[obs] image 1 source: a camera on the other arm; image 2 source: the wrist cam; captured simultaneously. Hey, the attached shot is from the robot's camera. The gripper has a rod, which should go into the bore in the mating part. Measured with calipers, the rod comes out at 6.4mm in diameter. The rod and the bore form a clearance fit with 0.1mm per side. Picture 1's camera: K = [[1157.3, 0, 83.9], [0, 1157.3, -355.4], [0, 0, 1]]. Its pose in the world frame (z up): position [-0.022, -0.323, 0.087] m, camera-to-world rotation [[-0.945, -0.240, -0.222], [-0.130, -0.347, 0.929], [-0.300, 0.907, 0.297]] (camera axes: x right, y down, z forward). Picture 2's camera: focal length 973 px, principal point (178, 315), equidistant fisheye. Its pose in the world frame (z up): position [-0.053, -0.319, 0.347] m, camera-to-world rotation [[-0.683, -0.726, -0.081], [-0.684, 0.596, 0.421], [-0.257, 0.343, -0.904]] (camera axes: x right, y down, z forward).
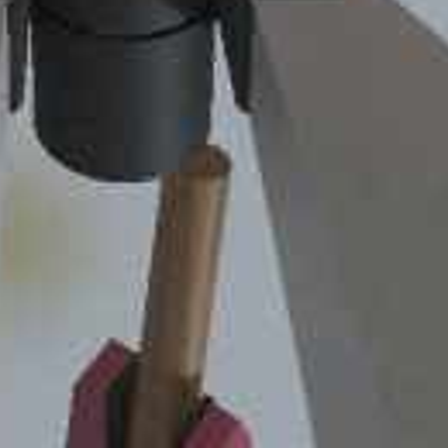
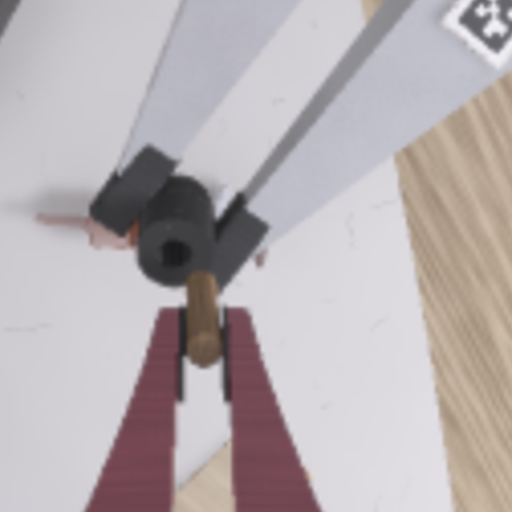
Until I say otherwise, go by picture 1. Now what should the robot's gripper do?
Tilt the rod's rear end 5.3 deg right and 10.6 deg to the far side, pivoting on its tip. Move the rod 7.2 mm left and 0.8 mm to the near side. Then push it straight in.

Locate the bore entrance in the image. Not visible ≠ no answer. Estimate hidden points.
(122, 115)

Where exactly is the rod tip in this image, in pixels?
(198, 159)

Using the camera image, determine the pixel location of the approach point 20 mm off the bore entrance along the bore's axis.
(119, 281)

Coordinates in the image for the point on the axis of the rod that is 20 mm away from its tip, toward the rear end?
(173, 348)

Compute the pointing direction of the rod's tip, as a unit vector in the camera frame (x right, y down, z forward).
[0.11, -0.98, -0.15]

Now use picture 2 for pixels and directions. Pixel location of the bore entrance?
(174, 254)

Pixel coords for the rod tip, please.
(201, 285)

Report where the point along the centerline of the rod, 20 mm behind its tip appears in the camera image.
(202, 318)

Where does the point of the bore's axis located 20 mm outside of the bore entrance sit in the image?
(171, 303)

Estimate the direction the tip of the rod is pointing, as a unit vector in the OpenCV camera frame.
[0.01, -0.34, 0.94]

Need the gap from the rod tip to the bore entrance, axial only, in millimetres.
5.3 mm

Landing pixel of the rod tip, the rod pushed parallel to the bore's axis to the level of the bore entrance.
(201, 272)

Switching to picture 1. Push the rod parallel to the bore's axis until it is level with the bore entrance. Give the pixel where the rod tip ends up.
(199, 113)
